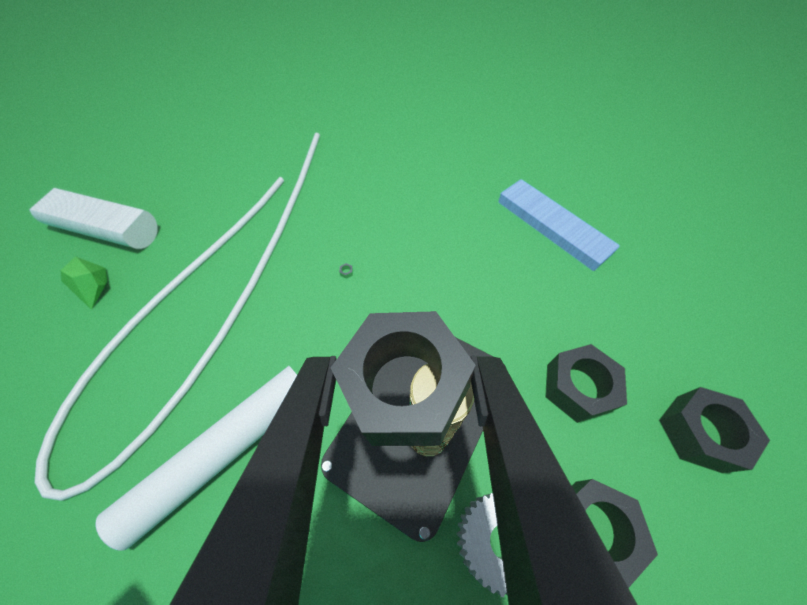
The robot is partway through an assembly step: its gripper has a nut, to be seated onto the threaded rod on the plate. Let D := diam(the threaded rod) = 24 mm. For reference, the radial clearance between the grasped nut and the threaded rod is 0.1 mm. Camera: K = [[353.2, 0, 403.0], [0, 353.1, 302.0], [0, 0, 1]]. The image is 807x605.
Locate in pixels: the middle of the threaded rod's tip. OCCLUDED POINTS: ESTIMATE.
x=442, y=389

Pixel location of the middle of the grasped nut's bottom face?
x=406, y=388

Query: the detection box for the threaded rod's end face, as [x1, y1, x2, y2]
[413, 361, 473, 420]

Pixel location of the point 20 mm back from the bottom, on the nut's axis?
x=402, y=366

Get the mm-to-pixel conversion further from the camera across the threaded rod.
2.7

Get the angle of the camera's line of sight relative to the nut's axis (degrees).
19°

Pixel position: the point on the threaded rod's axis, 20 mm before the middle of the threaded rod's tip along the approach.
x=449, y=371

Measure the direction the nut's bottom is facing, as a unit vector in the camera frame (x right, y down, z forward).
[0.07, 0.53, 0.85]

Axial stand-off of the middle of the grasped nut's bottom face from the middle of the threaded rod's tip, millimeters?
2.6 mm

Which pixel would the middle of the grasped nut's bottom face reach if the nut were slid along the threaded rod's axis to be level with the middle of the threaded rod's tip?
x=406, y=390

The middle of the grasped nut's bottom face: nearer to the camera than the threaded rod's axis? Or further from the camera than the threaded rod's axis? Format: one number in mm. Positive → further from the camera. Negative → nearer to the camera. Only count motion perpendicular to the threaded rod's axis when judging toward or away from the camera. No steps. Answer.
-2.8

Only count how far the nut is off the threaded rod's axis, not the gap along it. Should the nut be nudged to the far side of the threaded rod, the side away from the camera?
Yes

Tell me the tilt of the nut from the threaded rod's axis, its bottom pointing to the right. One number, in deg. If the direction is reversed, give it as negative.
4
